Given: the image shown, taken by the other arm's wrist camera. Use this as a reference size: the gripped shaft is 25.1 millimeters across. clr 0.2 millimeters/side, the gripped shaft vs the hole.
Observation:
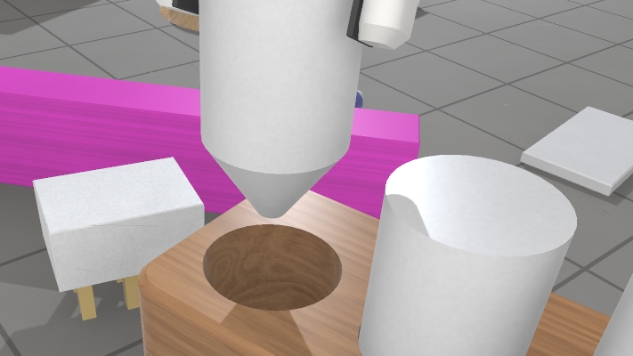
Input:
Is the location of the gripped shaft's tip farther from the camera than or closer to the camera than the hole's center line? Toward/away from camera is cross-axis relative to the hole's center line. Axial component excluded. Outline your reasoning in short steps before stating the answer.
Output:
Tip at (271, 210), hole at (272, 263)
Gap along the axis ≈ 7.8 mm
Pushed straight in, it lands at (269, 244)
Its miss has a component of 18.8 px farther from the camera
Scale that way ≈ 3.24 px/mm
Offset = 18.8 / 3.24 = 5.8 mm
Answer: farther
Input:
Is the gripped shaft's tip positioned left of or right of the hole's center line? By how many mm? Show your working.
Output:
Tip at (271, 210), hole at (272, 263)
Gap along the axis ≈ 7.8 mm
Pushed straight in, it lands at (269, 244)
Its miss has a component of 4.4 px left
Scale that way ≈ 5.37 px/mm
Offset = 4.4 / 5.37 = 0.8 mm
Answer: left, 0.8 mm
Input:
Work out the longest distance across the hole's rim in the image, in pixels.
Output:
139 px
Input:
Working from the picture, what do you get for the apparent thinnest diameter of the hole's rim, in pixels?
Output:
86 px
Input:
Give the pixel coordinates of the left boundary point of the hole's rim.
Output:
(203, 259)
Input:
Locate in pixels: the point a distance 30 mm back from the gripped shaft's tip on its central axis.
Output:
(280, 49)
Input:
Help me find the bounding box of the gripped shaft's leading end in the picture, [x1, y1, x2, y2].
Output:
[257, 203, 285, 218]
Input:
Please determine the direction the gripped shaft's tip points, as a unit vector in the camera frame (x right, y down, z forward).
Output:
[-0.04, 0.79, 0.61]
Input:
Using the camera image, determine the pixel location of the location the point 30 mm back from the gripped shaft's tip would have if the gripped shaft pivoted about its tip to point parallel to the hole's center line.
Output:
(280, 49)
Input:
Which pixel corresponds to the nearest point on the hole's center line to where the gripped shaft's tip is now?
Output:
(274, 229)
